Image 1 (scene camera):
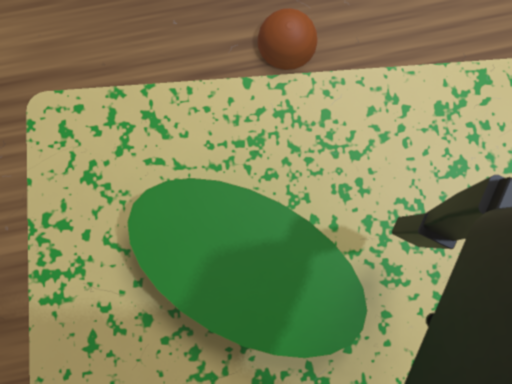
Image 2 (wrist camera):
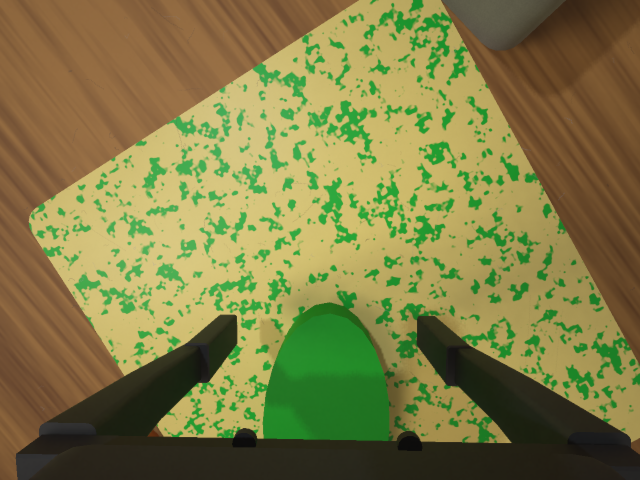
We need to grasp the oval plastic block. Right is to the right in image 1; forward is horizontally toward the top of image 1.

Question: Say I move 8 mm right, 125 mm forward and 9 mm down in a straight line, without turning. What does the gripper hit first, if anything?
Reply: Nothing
